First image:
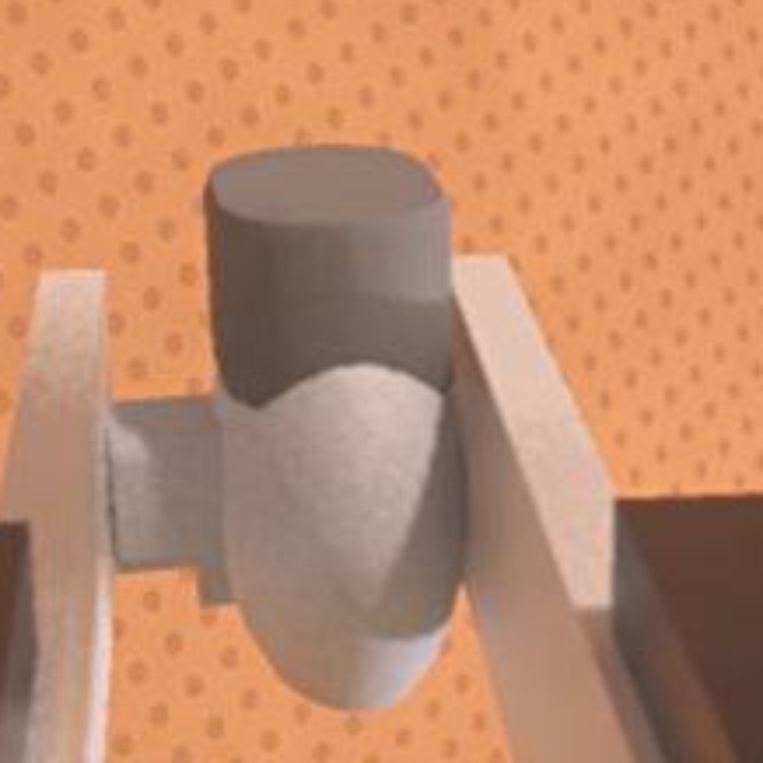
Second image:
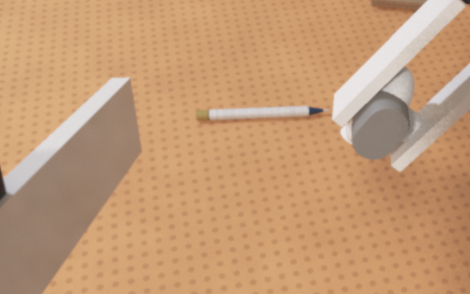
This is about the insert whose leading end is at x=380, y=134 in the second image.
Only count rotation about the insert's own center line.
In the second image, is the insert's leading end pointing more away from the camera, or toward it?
toward

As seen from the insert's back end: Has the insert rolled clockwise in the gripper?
yes
